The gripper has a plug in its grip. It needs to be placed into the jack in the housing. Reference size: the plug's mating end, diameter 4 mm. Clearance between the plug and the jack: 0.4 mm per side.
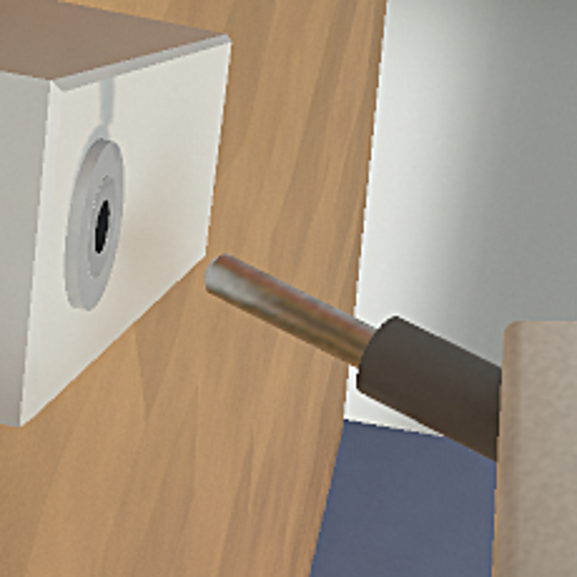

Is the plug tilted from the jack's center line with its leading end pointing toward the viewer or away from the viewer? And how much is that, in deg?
Away, 20°
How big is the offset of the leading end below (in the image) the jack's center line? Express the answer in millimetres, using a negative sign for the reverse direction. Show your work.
Leading end at (213, 271), jack at (101, 226)
Gap along the axis ≈ 9.5 mm
Pushed straight in, it lands at (109, 251)
Its miss has a component of 23.1 px toward the bottom of the picture
Scale that way ≈ 11.26 px/mm
Offset = 23.1 / 11.26 = 2.1 mm
So: 2.1
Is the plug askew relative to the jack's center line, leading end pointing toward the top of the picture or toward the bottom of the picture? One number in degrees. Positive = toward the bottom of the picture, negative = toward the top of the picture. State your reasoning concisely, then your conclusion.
Leading end at (213, 271)
20 mm back along its center line: (398, 364)
If it were straight, that would be at (430, 311)
The difference has a component of 56.1 px toward the bottom of the picture
At about 11.12 px/mm, that's 56.1 / 11.12 = 5.0 mm
Its rear end leans asin(5.0 / 20) = 14° that way, so its leading end points toward the top of the picture
So: -14
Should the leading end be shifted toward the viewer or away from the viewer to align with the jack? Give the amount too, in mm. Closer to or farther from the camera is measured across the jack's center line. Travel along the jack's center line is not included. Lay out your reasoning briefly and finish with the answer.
Leading end at (213, 271), jack at (101, 226)
Gap along the axis ≈ 9.5 mm
Pushed straight in, it lands at (109, 251)
Its miss has a component of 11.0 px away from the viewer
Scale that way ≈ 2.59 px/mm
Offset = 11.0 / 2.59 = 4.2 mm
So: Toward, 4.2 mm
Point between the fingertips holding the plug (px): (566, 416)
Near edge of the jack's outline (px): (95, 225)
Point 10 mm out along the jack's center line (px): (215, 248)
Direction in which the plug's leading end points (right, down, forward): [-0.87, -0.44, 0.23]
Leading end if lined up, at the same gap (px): (209, 247)
